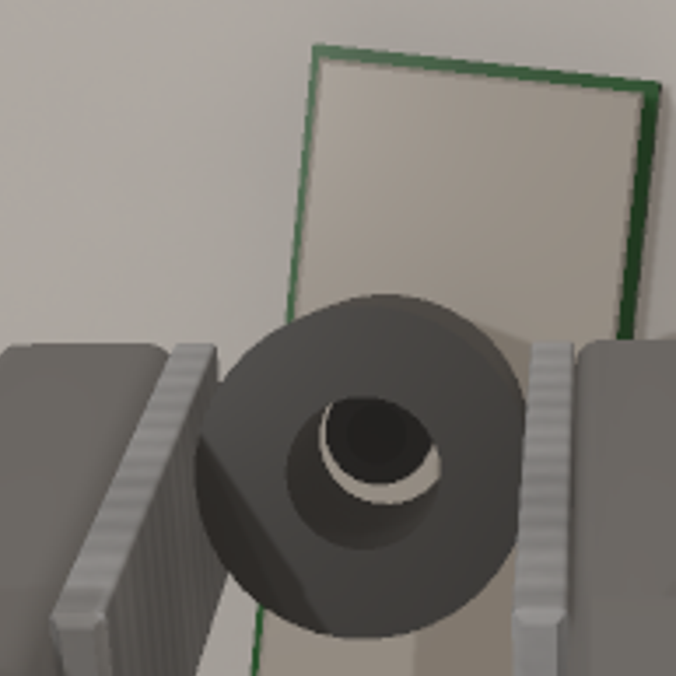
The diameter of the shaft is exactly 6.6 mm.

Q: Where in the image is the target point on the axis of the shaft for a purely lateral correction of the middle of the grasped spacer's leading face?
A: (373,438)
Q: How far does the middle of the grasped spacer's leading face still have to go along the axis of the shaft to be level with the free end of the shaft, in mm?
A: Hard to tell when looking along the axis: probably 0 to 6 mm. A look from the side would help.
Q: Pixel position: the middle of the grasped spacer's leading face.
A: (386,437)
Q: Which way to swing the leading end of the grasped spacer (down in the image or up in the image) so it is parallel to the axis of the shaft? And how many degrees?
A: Up, 1°
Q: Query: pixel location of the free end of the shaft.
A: (376,434)
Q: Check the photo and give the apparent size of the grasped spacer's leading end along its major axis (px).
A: 288 px
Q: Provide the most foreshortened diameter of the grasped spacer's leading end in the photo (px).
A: 284 px
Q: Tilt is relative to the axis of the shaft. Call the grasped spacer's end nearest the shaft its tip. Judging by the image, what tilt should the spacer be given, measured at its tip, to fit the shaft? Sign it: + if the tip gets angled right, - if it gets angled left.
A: 2°
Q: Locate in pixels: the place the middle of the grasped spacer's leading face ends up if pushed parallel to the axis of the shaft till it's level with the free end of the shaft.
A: (389,434)
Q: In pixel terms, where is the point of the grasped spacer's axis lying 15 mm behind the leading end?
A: (368,464)
